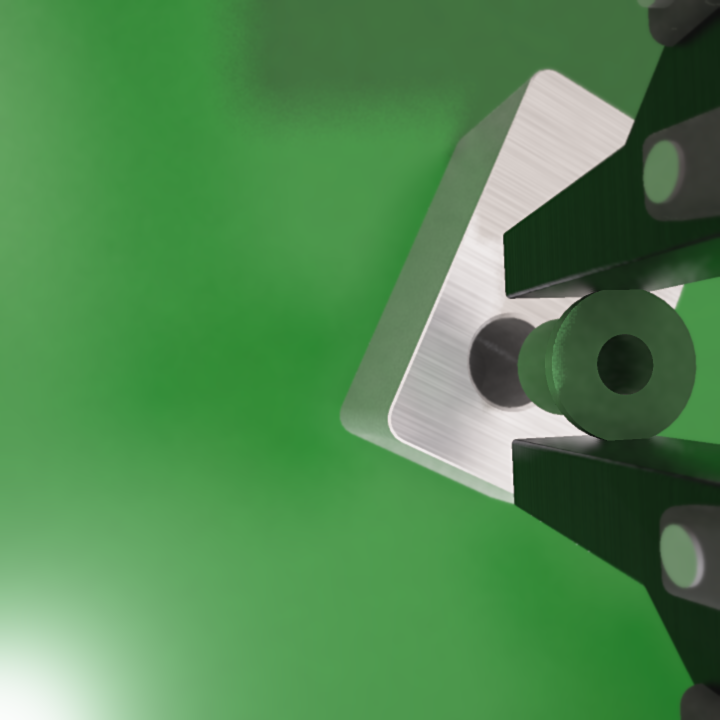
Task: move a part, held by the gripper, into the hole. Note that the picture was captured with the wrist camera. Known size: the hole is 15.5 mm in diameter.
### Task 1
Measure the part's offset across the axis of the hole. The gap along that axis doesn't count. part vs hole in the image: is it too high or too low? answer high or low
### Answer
low
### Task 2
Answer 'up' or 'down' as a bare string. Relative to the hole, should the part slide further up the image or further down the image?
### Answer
up
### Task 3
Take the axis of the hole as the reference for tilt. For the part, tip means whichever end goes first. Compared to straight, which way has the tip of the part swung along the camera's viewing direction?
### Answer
Away from the camera
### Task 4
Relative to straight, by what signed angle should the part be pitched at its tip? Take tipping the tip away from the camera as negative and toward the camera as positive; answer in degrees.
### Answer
+6°
